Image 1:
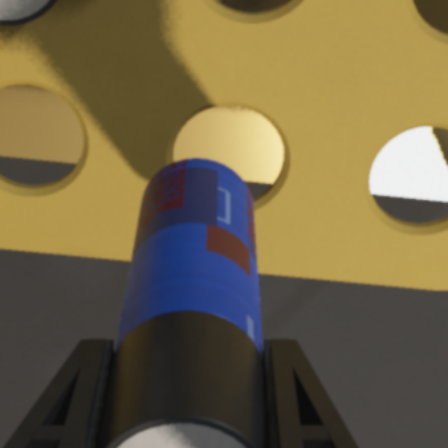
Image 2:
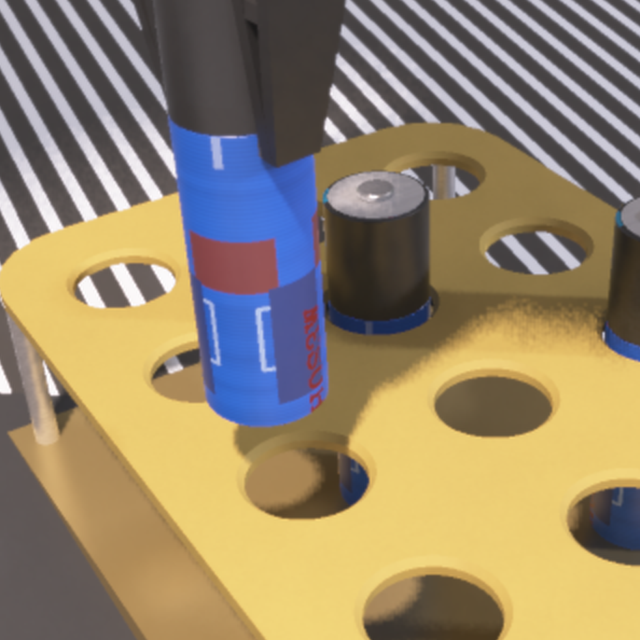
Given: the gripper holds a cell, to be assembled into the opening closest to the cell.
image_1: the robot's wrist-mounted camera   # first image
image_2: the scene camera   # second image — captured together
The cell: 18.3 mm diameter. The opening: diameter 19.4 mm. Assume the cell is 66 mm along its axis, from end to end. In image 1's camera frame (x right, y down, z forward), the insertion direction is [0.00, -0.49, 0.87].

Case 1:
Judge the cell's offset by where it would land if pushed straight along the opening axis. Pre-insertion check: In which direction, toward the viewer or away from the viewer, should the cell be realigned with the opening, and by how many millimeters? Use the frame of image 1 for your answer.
Toward the viewer, 2.6 mm

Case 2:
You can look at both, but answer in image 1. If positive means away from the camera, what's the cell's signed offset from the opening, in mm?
+2.6 mm
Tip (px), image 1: (197, 209)
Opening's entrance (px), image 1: (228, 160)
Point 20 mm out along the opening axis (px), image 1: (228, 212)
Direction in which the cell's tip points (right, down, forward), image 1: [0.00, -0.49, 0.87]
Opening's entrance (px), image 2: (306, 473)
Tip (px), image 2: (267, 391)
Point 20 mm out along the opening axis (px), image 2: (297, 366)
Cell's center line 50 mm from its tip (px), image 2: (235, 69)
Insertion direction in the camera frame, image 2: [0.05, 0.78, 0.62]
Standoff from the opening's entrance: 13.9 mm
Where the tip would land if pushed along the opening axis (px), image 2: (274, 464)
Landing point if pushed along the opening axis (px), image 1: (199, 173)
